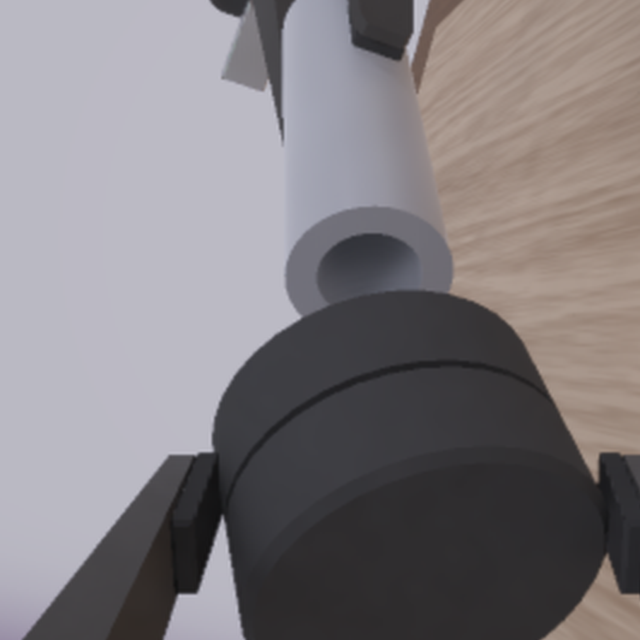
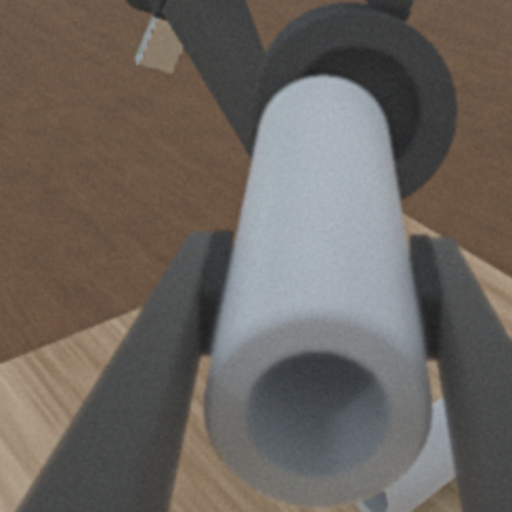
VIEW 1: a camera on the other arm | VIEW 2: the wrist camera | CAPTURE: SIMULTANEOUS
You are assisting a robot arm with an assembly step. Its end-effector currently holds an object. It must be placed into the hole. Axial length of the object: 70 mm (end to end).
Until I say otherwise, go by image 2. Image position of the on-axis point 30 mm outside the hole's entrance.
(371, 148)
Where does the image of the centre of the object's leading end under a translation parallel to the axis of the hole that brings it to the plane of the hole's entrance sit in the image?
(319, 117)
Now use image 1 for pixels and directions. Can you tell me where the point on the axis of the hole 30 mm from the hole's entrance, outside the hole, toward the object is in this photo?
(325, 261)
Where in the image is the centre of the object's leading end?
(369, 276)
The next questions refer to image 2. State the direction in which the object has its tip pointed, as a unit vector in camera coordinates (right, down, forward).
[0.01, -0.23, 0.97]
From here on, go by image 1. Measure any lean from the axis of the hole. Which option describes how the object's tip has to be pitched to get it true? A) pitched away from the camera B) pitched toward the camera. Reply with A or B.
A
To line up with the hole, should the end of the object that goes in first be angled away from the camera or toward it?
away
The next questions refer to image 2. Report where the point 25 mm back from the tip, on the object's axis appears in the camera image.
(322, 203)
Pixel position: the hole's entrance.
(355, 112)
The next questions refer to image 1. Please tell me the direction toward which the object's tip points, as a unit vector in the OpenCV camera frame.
[0.10, 0.58, -0.81]
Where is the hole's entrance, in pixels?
(377, 417)
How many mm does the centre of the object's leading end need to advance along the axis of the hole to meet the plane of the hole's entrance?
18.2 mm
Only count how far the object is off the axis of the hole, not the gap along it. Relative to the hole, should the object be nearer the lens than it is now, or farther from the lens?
Farther
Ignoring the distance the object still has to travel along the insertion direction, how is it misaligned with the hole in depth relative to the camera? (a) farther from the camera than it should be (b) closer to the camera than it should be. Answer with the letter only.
b
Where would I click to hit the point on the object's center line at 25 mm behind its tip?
(357, 170)
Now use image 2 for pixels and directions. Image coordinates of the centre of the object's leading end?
(323, 138)
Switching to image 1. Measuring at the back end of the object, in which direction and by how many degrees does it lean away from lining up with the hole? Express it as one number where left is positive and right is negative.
-9°
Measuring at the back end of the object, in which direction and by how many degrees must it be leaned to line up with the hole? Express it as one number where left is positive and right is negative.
+9°
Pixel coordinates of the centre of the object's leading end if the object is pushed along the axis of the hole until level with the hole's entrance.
(406, 375)
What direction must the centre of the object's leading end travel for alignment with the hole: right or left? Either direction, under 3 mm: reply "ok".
Left
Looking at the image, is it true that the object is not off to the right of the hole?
No
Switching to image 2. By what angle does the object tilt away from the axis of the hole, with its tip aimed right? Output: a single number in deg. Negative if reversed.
3
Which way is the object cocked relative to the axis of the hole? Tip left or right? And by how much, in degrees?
Right, 3°
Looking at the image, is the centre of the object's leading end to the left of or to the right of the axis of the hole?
Left
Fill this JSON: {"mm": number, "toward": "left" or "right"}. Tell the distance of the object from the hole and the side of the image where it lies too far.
{"mm": 6.7, "toward": "left"}
